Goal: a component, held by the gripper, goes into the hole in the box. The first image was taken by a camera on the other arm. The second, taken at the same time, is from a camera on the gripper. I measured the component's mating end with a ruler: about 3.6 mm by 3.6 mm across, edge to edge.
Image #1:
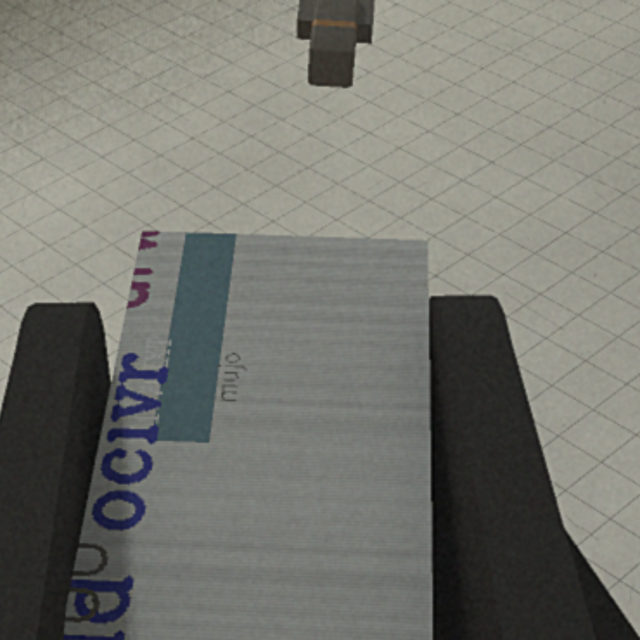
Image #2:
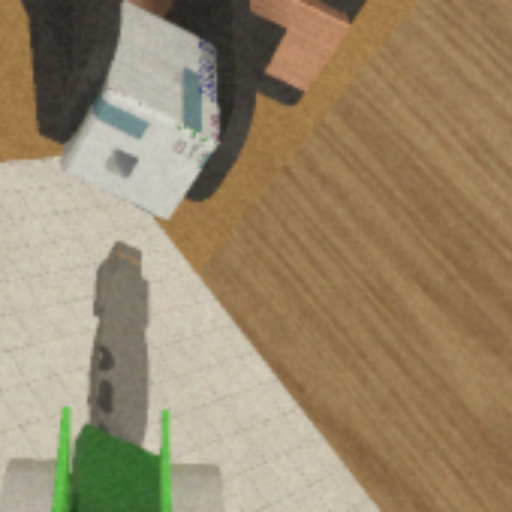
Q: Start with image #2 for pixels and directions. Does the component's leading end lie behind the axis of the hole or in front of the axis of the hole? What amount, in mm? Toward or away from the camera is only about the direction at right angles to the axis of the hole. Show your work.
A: Image #2: tip at (123, 256), hole at (121, 163)
Image #1: tip at (330, 69), hole at (311, 343)
Let g be the gap along the axis, d the offset away from image #2's camera, and s the offset to the right in image #2
s ≈ 1.4 mm
In image #2 it looks 11.4 mm out along the axis: 0.52 g + 0.86 d - 0.01 s = 11.4
In image #1 it looks 21.9 mm out along the axis: 0.67 g - 0.69 d + 0.27 s = 21.9
Solving: g = 28.2 mm, d = -3.8 mm
Answer: In front, 3.8 mm
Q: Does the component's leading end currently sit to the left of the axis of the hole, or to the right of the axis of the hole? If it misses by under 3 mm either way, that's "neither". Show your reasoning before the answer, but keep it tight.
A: Tip at (123, 256), hole at (121, 163)
Gap along the axis ≈ 28.1 mm
Pushed straight in, it lands at (132, 142)
Its miss has a component of 9.5 px to the right
Scale that way ≈ 6.85 px/mm
Offset = 9.5 / 6.85 = 1.4 mm
Answer: neither
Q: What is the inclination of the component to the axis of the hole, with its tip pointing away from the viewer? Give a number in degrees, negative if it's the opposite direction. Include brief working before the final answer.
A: If it were straight, the component would be seen about 35° from end-on
It's seen about 29° from end-on
Its tail end leans 35 - 29 = 6° toward the viewer, so its tip points away from the viewer
Answer: 6
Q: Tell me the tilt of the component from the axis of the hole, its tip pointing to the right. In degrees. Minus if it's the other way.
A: -1
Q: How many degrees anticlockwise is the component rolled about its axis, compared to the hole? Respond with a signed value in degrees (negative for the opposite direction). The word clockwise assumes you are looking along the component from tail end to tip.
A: 2
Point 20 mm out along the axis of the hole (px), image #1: (323, 171)
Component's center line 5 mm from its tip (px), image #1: (334, 30)
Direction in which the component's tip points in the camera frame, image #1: [-0.08, 0.80, -0.59]
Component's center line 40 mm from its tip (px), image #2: (116, 468)
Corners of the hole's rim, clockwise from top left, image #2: (115, 147), (140, 159), (126, 180), (102, 168)
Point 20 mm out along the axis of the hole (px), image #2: (113, 242)
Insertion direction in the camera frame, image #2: [0.08, -0.38, 0.92]
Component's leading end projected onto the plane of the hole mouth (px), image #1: (315, 299)
